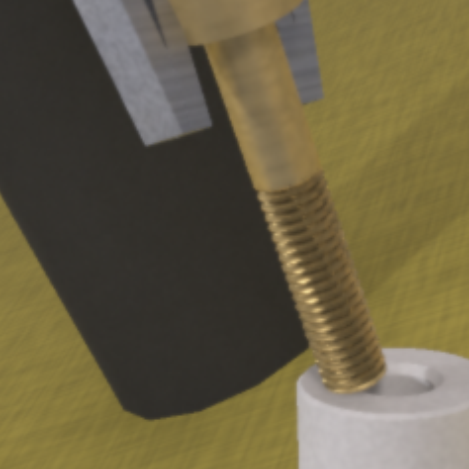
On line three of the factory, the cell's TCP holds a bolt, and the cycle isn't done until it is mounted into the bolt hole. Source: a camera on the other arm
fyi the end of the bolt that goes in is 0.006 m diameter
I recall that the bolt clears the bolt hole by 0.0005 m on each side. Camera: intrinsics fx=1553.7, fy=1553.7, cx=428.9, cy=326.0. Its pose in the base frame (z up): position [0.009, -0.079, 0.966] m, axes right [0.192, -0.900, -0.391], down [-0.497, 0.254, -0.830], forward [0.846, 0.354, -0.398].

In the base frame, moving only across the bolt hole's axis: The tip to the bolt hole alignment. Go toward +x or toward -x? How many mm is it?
+x, 2.6 mm

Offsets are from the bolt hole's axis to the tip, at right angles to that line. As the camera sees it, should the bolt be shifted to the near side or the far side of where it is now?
the far side

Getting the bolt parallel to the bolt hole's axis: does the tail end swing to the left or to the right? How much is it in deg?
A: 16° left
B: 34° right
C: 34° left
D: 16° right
D

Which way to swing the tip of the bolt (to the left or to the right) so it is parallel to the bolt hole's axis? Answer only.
left

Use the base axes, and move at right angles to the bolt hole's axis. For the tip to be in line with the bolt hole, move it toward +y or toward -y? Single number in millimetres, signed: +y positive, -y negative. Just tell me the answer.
-2.6

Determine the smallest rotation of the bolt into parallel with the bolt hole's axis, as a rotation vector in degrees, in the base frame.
[13, 12, 2]

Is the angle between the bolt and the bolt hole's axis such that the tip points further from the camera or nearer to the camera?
further

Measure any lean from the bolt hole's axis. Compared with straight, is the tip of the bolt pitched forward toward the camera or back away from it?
The tip is pitched back away from the camera.

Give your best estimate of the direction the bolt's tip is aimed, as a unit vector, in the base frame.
[0.01, 0.14, -0.99]
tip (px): (356, 376)
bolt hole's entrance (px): (395, 379)
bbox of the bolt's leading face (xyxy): [325, 359, 387, 395]
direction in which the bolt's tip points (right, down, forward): [0.26, 0.85, 0.45]

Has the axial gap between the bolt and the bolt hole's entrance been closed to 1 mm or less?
yes
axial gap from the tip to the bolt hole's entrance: 1.0 mm
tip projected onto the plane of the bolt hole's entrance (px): (356, 387)
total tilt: 18°
